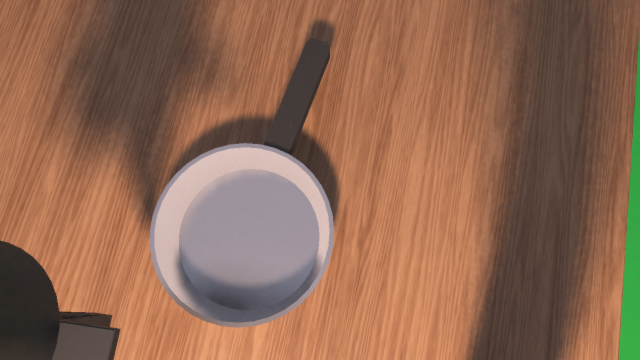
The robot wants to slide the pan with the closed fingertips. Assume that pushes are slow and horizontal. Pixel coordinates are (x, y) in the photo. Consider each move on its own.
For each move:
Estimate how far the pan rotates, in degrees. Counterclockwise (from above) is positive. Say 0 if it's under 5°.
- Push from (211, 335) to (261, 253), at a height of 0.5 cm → 13
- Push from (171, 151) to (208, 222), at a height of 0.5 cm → 18
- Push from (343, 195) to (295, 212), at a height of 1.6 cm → 0
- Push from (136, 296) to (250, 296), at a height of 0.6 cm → 35
